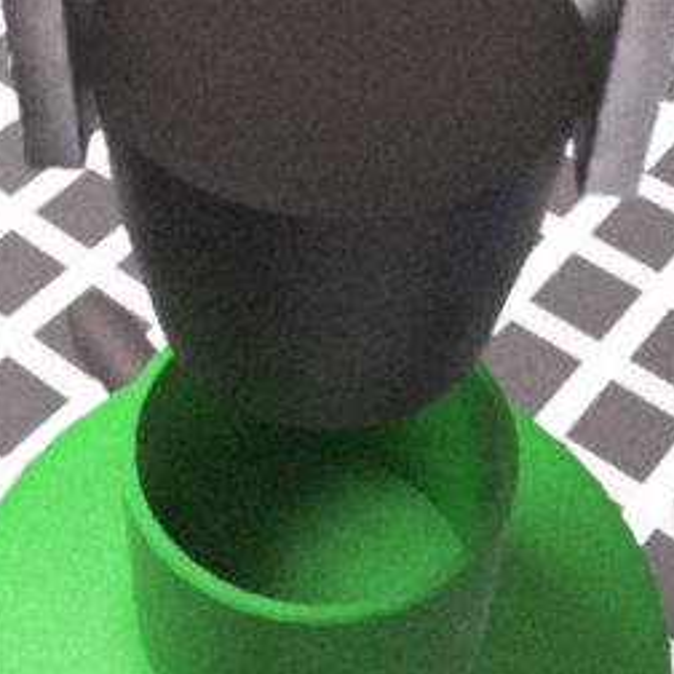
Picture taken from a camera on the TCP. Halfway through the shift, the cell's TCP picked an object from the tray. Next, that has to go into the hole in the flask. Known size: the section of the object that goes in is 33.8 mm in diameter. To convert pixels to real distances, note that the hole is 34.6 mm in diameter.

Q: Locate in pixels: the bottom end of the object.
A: (325, 288)
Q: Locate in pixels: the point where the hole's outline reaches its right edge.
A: (503, 448)
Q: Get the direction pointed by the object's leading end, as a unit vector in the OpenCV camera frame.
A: [-0.03, 0.68, 0.74]
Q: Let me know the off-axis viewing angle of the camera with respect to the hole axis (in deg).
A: 34.6
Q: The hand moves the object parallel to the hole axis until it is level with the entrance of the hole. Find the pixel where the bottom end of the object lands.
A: (319, 425)
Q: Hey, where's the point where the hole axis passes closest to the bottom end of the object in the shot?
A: (326, 301)
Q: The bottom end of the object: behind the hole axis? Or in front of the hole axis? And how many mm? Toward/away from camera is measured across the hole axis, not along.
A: 1.5 mm behind
